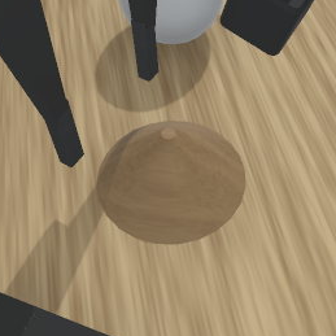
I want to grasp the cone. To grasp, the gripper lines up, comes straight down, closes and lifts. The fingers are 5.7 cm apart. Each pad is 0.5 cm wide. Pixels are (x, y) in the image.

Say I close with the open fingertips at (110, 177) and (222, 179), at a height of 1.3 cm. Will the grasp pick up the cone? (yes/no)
no
